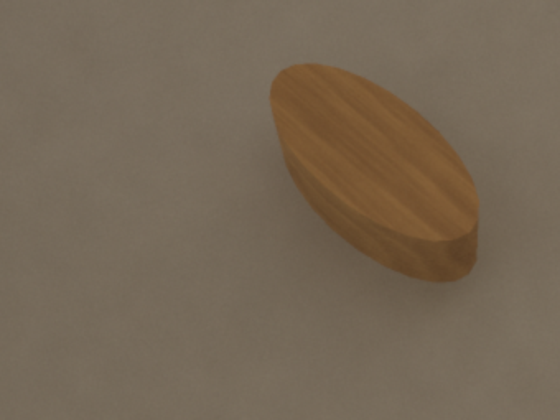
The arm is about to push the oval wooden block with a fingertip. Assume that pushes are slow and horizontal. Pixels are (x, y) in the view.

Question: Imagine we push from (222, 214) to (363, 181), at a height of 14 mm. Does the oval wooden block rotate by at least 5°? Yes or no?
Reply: No
